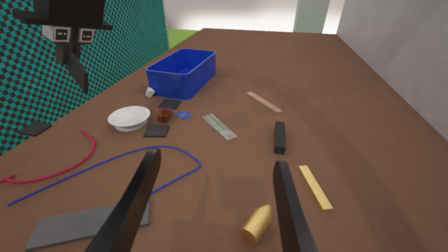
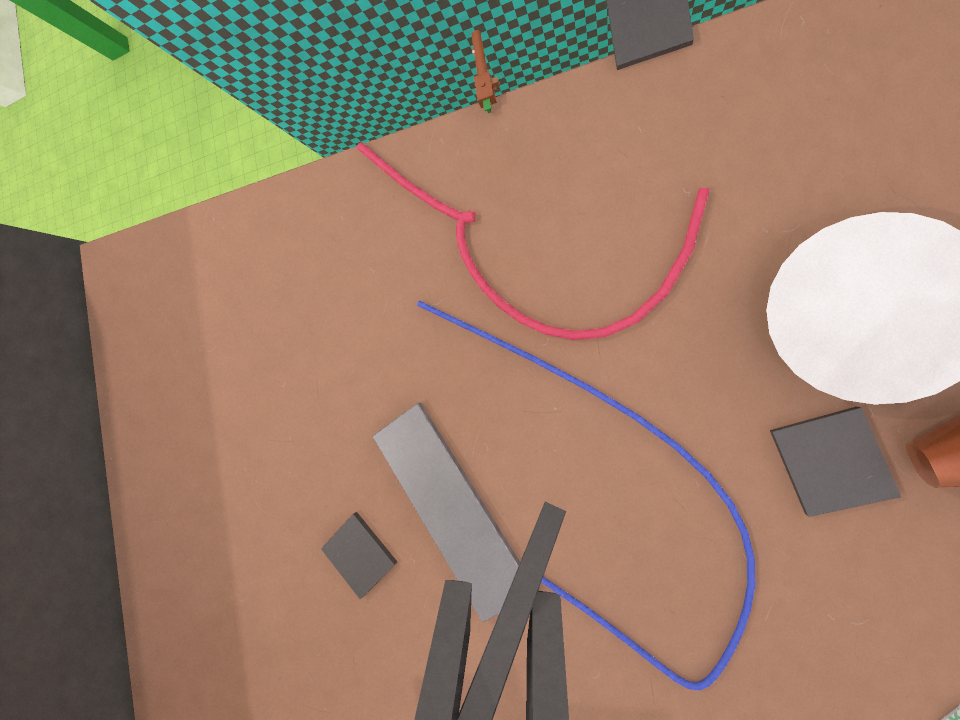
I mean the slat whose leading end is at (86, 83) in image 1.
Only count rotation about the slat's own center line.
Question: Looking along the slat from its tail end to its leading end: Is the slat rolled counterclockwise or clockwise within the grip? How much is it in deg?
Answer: clockwise, 19°
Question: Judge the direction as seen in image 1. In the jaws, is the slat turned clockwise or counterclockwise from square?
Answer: counterclockwise
